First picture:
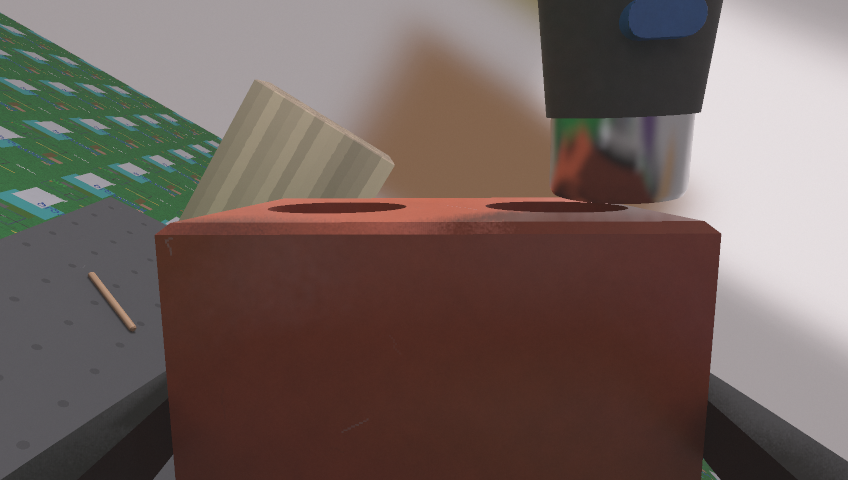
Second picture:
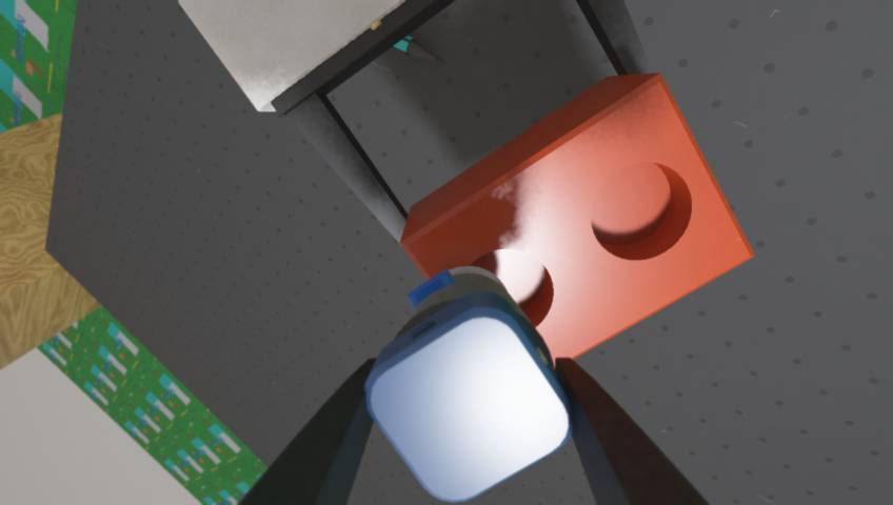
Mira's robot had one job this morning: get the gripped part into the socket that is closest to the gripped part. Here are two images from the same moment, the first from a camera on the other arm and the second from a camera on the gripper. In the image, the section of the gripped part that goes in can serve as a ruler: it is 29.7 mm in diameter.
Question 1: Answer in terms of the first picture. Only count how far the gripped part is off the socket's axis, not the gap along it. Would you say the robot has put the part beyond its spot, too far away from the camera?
No
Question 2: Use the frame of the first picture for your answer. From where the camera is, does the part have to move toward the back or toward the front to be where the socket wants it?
back
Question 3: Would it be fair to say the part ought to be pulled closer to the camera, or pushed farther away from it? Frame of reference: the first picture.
pushed
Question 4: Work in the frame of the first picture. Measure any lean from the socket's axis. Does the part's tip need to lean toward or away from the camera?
It needs to lean toward the camera.
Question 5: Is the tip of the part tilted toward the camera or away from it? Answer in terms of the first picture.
away
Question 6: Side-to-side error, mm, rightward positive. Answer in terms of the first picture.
13.7 mm
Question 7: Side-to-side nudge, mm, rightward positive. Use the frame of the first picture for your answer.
-13.7 mm
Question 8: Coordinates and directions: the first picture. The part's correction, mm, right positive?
-13.7 mm
